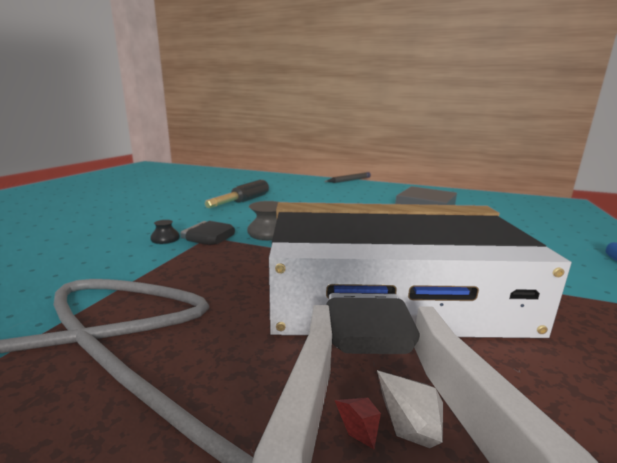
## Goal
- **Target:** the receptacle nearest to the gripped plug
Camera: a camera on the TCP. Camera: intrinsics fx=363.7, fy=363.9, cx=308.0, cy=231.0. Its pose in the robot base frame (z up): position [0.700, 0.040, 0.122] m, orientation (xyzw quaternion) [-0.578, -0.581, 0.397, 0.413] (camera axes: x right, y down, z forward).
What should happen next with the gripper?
It's lined up and straight, so guide it straight in.
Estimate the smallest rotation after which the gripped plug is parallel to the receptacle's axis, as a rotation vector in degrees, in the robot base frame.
[0, 0, 0]
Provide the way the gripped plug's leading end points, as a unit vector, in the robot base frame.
[-1.00, 0.00, 0.00]
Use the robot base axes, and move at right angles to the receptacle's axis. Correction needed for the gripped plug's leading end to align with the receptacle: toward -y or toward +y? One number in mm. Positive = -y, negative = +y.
0.1
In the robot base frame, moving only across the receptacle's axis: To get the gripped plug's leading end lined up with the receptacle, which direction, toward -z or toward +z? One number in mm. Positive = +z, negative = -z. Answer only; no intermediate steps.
0.0
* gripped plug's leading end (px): (363, 299)
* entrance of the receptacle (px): (361, 292)
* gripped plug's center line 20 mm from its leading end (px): (370, 322)
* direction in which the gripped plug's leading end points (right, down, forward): [-0.01, -0.34, 0.94]
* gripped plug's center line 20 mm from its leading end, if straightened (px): (370, 322)
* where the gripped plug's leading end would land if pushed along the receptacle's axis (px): (361, 292)
